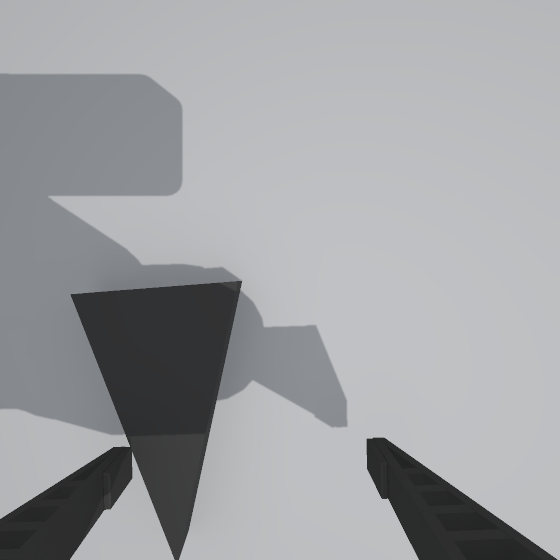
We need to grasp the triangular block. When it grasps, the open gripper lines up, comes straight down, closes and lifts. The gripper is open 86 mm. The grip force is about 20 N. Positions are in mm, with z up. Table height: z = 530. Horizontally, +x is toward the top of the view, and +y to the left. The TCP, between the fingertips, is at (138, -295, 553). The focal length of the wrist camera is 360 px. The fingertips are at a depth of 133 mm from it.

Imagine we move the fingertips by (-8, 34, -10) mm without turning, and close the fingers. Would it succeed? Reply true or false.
true

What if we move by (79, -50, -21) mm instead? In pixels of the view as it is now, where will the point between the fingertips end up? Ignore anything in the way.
(370, 249)
